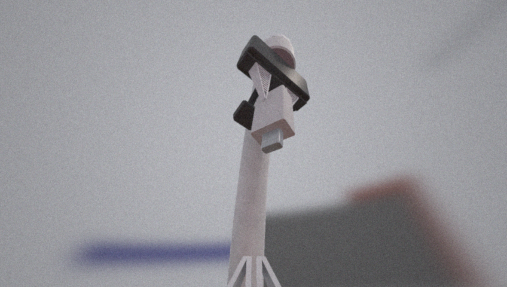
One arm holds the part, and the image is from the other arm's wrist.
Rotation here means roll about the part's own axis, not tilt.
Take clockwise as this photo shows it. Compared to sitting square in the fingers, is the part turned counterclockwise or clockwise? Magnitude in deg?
Clockwise, 18°
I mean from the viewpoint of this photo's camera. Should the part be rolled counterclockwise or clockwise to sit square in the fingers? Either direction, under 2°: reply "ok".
Counterclockwise
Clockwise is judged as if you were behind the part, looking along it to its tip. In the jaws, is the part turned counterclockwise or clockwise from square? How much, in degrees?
Counterclockwise, 18°
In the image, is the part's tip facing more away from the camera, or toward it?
Toward
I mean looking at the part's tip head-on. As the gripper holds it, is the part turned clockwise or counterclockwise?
Clockwise
